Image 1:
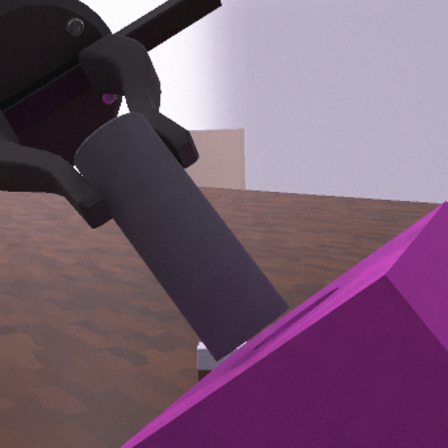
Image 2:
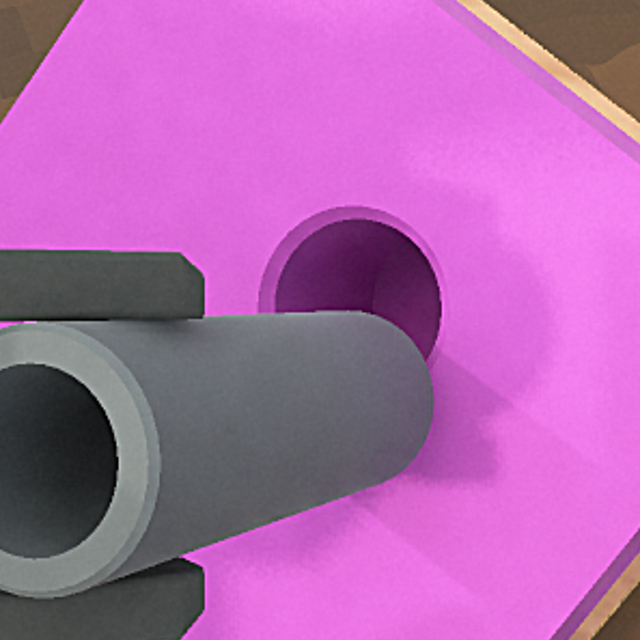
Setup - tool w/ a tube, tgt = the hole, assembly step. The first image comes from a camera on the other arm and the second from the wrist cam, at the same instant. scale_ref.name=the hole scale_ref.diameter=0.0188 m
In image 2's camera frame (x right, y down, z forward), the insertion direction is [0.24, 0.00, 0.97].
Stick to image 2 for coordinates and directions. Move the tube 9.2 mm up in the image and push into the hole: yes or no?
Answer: Yes. It's already straight, so go ahead.
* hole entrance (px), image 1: (295, 318)
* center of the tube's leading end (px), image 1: (253, 334)
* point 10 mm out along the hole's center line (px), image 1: (265, 278)
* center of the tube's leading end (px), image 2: (349, 399)
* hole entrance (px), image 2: (351, 308)
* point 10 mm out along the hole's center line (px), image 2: (309, 310)
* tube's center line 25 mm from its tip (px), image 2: (227, 423)
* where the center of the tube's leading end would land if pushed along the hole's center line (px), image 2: (359, 398)
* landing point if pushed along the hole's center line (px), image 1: (260, 345)

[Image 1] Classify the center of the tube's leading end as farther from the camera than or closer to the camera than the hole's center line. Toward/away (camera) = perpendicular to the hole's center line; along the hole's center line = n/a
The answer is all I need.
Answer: closer
